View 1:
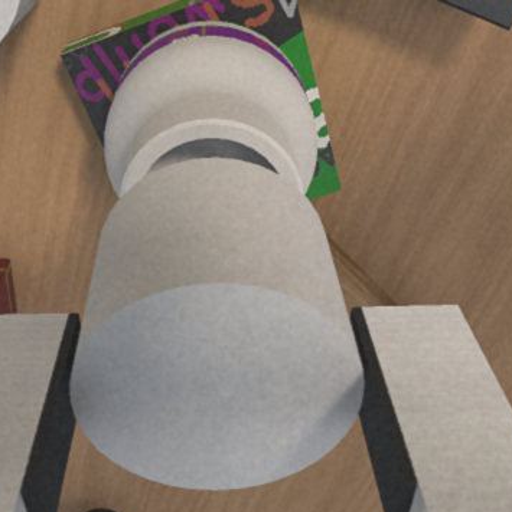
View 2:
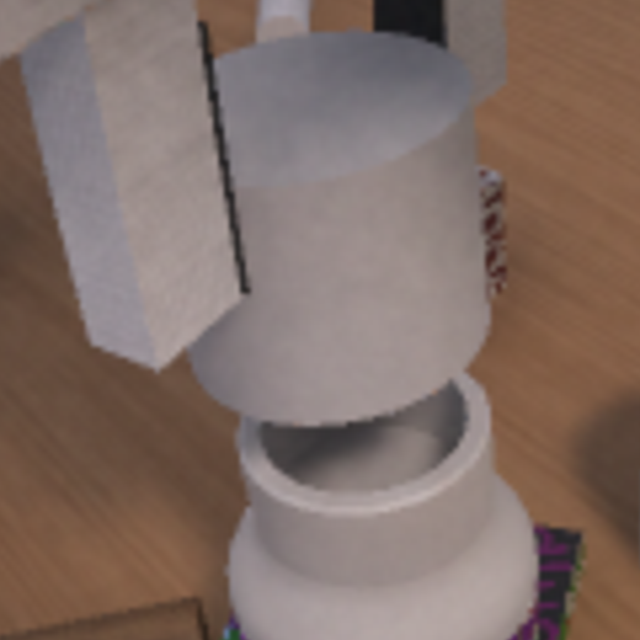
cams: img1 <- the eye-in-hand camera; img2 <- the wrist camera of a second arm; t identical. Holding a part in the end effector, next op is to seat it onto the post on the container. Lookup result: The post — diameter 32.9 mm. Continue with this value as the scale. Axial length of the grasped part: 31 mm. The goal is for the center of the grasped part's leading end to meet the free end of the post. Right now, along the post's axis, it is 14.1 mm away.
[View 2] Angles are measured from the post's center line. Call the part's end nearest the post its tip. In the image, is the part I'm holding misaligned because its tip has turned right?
Yes

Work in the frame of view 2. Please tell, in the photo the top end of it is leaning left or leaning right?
left

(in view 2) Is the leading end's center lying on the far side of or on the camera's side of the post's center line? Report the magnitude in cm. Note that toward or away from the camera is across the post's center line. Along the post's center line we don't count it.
far side, 0.13 cm
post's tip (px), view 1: [212, 212]
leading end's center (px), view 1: [213, 263]
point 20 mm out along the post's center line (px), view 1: [213, 272]
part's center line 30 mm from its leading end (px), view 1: [217, 395]
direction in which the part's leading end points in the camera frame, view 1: [-0.02, -0.66, 0.75]
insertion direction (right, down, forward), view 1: [-0.02, -0.63, 0.78]
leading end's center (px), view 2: [339, 328]
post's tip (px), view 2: [363, 419]
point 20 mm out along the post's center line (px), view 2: [347, 293]
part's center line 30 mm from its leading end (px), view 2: [303, 109]
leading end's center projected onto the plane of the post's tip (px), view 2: [350, 414]
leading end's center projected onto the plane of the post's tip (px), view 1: [212, 222]

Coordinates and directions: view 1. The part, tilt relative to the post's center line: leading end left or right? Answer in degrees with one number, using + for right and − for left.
0
